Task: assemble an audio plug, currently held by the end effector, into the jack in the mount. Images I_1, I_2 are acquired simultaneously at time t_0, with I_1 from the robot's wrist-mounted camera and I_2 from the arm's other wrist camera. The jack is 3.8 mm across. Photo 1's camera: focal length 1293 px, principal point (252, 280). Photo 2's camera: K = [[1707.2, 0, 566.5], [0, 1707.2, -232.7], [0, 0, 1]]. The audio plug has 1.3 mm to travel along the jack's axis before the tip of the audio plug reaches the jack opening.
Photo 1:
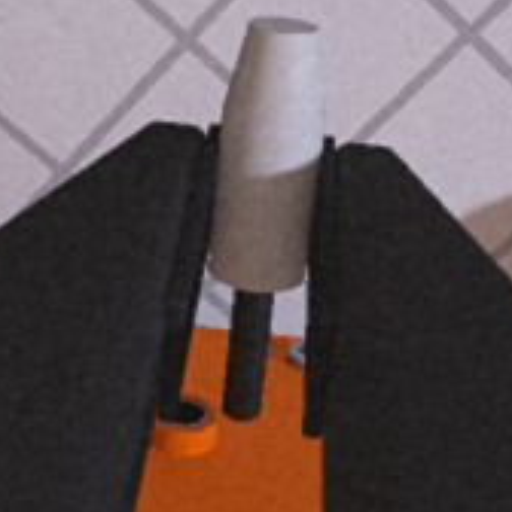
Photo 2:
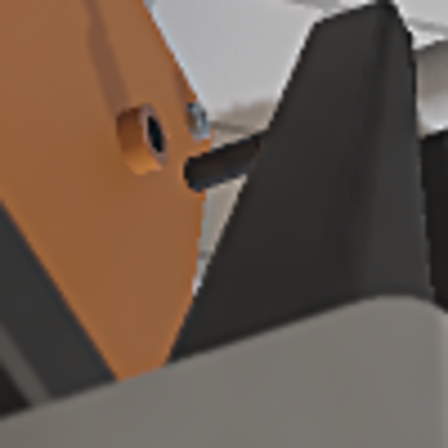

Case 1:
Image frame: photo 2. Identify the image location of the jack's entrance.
(154, 134)

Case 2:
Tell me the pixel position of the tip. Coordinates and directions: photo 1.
(240, 415)

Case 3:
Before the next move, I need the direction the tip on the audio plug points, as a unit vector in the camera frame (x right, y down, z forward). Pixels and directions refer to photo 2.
[-0.94, 0.35, 0.01]

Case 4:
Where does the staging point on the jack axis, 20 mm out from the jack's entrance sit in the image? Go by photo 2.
(346, 70)

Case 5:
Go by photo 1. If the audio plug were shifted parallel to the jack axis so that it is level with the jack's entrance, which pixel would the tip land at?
(239, 428)

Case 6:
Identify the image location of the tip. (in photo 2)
(187, 177)

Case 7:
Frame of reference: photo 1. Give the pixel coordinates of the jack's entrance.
(183, 413)

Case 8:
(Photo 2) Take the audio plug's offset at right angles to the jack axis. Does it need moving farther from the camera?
No.

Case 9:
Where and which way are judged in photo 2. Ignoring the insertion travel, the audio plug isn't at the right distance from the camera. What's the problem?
It's too far from the camera.

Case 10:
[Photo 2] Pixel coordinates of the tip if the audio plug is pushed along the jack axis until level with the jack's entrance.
(175, 181)

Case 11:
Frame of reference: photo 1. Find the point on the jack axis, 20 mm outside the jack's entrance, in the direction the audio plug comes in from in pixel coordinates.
(201, 210)

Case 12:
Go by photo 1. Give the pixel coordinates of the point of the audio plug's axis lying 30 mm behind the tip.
(277, 87)

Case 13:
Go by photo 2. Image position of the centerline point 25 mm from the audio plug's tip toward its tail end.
(425, 89)

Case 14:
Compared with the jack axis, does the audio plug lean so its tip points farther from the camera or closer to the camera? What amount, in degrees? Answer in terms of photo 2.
Closer, 2°

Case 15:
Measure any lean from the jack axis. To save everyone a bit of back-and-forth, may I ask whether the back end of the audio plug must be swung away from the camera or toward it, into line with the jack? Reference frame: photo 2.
Toward

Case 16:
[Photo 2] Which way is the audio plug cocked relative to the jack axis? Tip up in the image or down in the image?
Down

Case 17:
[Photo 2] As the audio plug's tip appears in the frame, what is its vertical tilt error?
Tip tilted down

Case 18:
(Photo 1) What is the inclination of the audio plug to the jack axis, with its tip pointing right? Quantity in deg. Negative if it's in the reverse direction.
0
